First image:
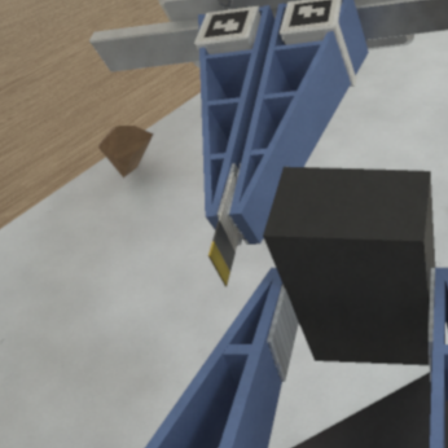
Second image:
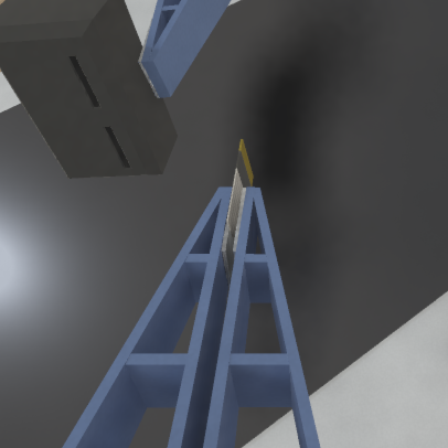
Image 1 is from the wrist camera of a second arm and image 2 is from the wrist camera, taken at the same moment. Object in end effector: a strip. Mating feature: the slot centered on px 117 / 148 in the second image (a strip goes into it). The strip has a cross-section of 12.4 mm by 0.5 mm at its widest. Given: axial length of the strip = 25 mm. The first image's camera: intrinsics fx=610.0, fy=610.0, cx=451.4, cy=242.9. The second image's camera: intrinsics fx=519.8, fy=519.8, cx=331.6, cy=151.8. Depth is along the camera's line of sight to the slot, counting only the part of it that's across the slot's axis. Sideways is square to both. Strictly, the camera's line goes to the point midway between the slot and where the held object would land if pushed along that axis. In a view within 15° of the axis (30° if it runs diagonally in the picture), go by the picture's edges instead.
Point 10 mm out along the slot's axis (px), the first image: [356, 229]
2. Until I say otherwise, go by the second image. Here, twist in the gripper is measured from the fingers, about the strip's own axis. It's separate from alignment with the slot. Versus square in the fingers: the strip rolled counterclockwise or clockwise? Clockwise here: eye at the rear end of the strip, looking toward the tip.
Counterclockwise
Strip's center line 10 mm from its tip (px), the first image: [227, 237]
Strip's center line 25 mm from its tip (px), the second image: [234, 239]
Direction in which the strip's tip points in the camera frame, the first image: [0.01, 0.80, -0.60]
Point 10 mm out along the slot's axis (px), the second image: [102, 177]
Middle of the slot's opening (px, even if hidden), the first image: [349, 264]
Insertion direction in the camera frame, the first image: [-0.05, 0.80, -0.60]
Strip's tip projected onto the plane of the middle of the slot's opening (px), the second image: [247, 157]
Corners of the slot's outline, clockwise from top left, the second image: [104, 127], [110, 127], [130, 168], [125, 168]
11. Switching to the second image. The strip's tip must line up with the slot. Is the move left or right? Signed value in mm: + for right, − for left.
-29
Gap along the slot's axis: 0 mm
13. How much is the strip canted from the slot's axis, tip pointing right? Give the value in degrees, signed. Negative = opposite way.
-2.7
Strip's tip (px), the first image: [217, 271]
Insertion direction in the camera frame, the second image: [0.04, -0.67, 0.74]
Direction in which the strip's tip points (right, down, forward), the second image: [-0.01, -0.67, 0.74]
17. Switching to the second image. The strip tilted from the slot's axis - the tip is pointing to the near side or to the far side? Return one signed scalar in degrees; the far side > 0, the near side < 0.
1.7
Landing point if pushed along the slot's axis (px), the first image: [217, 272]
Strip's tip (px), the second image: [247, 158]
